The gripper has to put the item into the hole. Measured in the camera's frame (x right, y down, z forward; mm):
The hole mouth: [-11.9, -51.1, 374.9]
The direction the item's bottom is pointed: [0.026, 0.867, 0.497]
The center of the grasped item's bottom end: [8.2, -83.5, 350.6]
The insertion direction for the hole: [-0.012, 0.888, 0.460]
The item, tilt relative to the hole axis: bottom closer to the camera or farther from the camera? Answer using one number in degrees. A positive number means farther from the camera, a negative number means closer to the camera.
2

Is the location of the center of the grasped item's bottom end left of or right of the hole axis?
right

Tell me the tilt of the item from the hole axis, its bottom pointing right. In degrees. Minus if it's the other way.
2

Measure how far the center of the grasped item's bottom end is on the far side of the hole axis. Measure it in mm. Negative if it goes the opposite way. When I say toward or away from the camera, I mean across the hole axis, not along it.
-6.6
